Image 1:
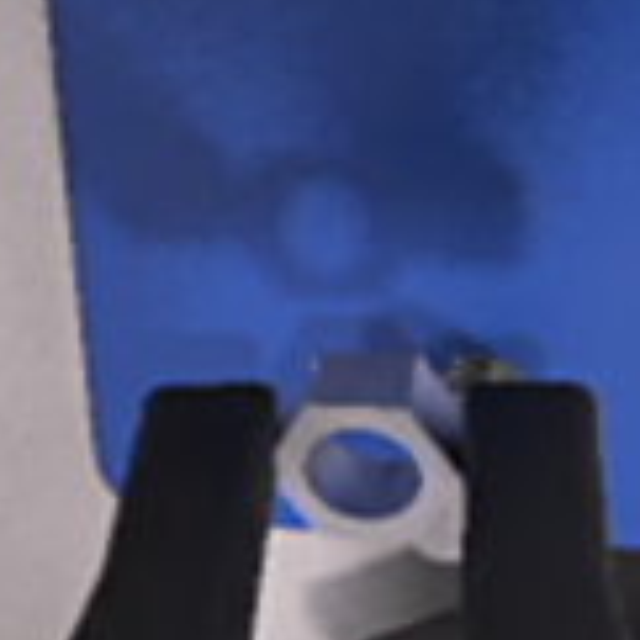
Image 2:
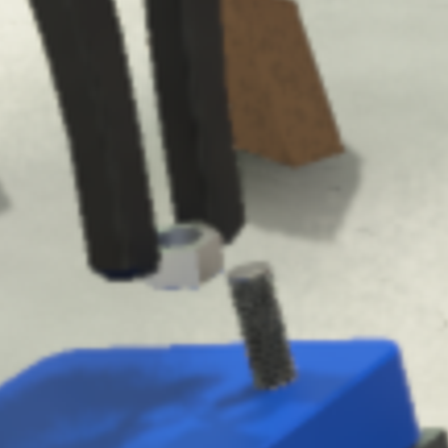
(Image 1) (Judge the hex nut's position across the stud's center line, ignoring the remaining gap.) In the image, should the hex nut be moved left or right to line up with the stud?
Right
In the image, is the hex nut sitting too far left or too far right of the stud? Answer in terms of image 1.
Left
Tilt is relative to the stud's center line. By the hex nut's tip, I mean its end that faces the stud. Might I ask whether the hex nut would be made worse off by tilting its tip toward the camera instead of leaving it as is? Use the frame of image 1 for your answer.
Yes
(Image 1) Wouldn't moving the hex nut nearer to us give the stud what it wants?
No
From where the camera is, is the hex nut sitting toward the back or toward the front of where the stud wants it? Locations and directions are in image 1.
front
